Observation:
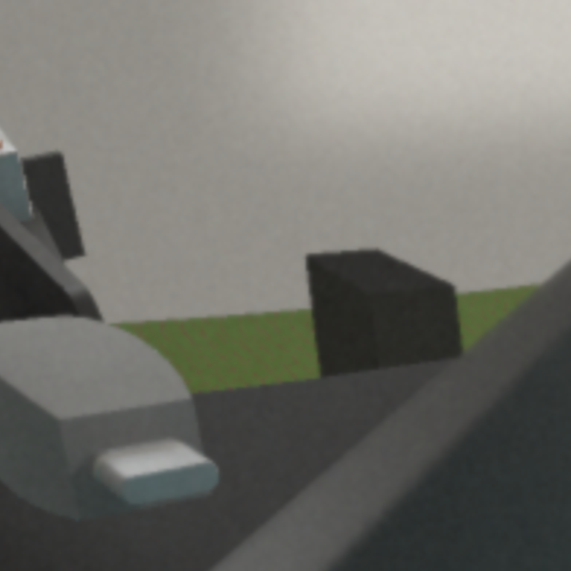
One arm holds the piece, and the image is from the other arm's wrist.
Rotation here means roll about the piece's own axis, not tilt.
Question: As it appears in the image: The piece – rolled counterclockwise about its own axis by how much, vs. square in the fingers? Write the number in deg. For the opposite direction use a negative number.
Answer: -7
